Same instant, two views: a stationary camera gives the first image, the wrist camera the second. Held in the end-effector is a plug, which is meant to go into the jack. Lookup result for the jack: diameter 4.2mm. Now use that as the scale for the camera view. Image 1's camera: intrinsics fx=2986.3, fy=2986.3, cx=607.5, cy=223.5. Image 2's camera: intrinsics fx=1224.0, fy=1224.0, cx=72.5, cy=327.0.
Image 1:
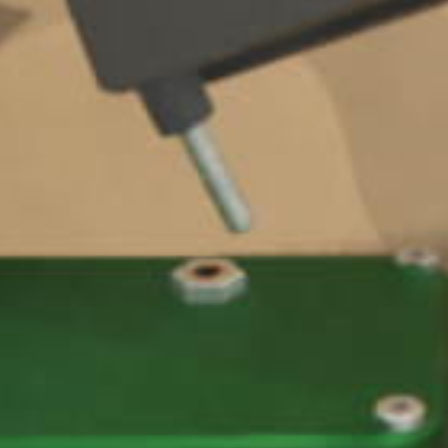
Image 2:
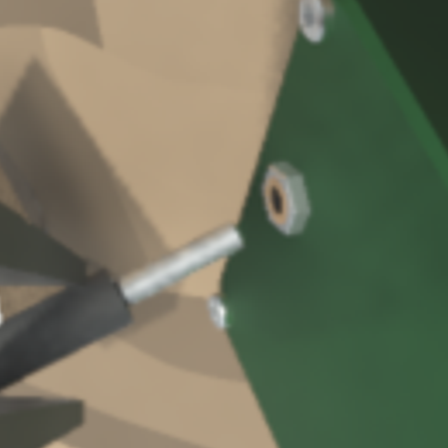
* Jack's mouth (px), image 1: (207, 271)
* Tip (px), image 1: (243, 228)
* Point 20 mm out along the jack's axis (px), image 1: (198, 141)
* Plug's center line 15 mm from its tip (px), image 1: (195, 138)
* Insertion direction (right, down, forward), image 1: [0.00, 0.91, 0.41]
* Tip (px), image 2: (239, 232)
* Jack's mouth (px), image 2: (276, 200)
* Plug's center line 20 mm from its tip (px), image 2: (107, 301)
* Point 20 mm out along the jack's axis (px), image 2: (145, 230)
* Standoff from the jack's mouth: 10.1 mm
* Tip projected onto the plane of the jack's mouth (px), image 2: (308, 216)
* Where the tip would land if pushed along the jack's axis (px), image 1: (247, 295)
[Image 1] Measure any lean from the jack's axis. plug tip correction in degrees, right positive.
-22
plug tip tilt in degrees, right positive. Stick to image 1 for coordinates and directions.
22
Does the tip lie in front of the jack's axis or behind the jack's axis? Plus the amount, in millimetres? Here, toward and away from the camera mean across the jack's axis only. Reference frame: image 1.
8.4 mm in front
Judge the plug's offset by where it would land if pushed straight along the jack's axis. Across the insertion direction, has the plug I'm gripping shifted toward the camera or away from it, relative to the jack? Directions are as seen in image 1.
It has shifted toward the camera.
